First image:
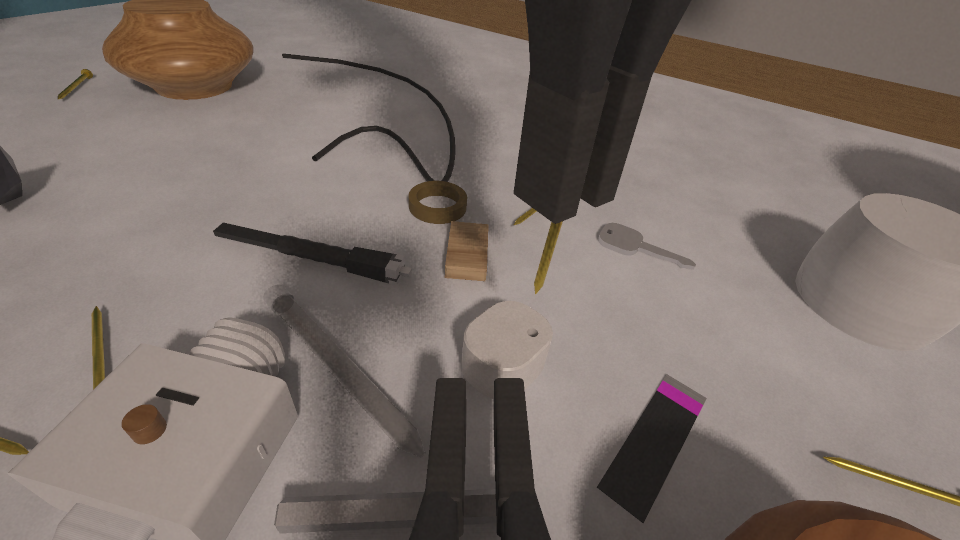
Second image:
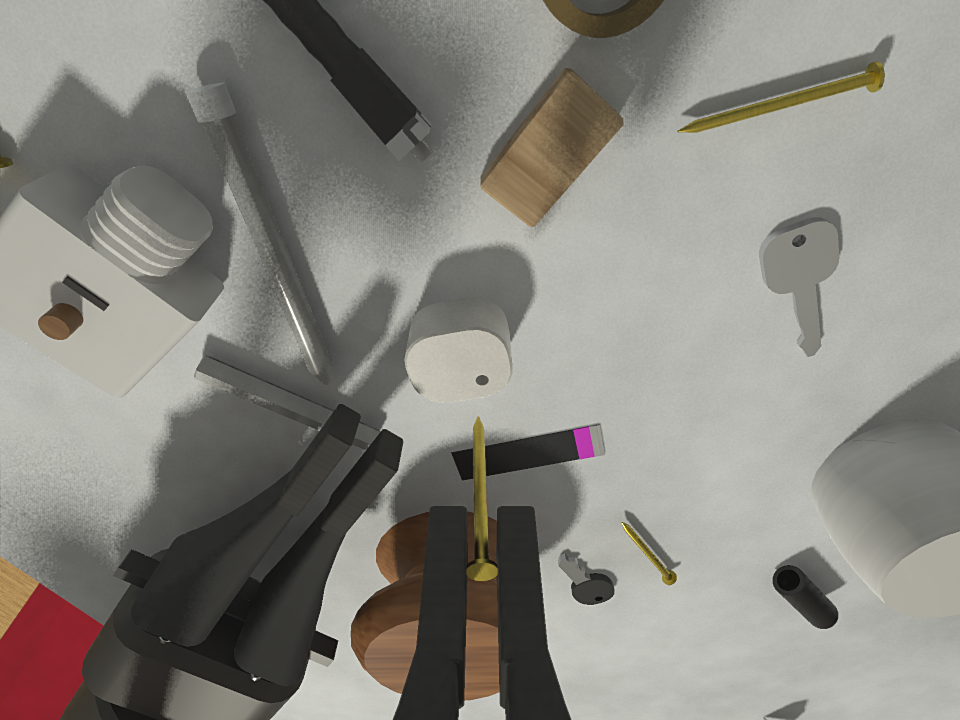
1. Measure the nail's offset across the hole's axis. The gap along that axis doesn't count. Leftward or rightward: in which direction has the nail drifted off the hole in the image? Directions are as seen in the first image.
Leftward

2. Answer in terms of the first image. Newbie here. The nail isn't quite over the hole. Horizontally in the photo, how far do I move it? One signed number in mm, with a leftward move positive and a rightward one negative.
-2.1 mm

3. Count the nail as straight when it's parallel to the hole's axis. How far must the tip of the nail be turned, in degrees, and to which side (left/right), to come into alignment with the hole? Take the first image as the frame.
2 degrees, right
